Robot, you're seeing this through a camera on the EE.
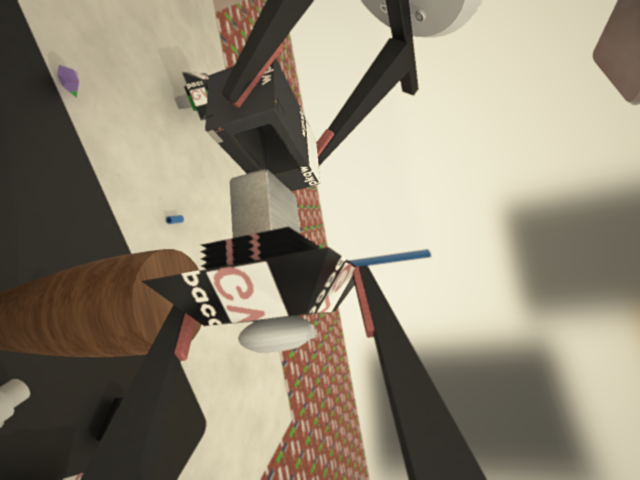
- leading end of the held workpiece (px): (265, 187)
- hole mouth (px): (269, 154)
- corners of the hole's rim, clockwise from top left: (232, 137), (270, 125), (299, 169), (267, 178)
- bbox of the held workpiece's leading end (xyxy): [230, 168, 295, 202]
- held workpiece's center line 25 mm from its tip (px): (271, 252)
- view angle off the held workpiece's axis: 66°
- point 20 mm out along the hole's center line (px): (270, 199)
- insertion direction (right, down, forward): [-0.08, -0.92, 0.38]
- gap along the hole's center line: 13.8 mm
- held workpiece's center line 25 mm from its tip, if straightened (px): (266, 249)
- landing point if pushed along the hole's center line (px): (265, 157)

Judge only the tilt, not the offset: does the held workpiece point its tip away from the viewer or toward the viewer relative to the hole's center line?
toward

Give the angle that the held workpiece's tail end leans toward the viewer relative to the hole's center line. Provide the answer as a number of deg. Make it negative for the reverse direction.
-8

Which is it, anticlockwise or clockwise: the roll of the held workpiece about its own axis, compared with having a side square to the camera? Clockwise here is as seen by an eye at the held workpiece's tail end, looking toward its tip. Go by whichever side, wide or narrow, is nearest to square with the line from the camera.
anticlockwise

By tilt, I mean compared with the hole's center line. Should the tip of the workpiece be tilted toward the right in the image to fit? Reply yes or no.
yes

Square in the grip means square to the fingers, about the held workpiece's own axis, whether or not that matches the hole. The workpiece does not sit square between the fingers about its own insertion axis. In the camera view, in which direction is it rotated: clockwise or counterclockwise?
Counterclockwise

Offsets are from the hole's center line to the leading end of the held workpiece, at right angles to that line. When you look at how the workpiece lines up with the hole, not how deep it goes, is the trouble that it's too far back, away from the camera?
Yes
